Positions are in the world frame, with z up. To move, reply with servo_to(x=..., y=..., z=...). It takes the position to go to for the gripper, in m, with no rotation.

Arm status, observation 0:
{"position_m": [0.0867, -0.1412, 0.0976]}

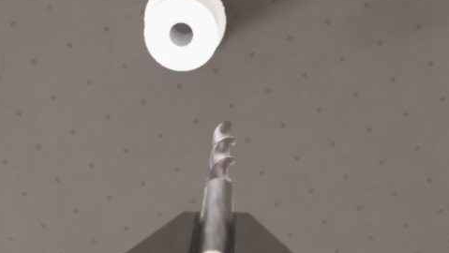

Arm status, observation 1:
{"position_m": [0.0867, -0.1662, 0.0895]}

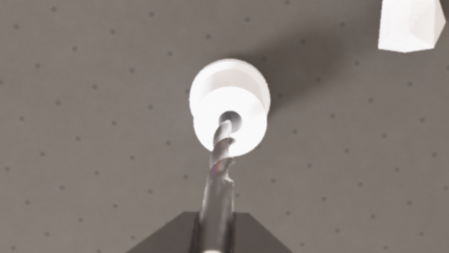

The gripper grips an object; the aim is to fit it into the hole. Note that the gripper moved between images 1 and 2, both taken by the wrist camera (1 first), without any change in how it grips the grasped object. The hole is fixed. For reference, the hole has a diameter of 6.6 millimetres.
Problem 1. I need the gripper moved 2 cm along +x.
servo_to(x=0.1067, y=-0.1662, z=0.0895)
